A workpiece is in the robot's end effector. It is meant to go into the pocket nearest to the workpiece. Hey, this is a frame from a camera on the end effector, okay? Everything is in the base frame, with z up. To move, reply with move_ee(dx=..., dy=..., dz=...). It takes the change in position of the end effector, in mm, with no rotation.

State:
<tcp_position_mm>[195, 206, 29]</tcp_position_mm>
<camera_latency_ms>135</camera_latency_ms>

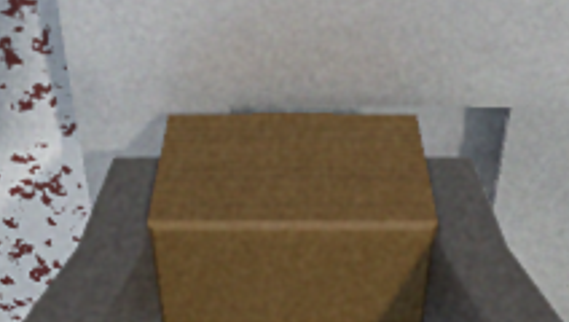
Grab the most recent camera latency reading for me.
135 ms
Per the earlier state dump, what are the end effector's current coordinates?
[195, 206, 29]
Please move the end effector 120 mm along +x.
move_ee(dx=120, dy=0, dz=0)
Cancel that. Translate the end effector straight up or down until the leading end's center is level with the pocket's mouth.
move_ee(dx=0, dy=0, dz=-4)
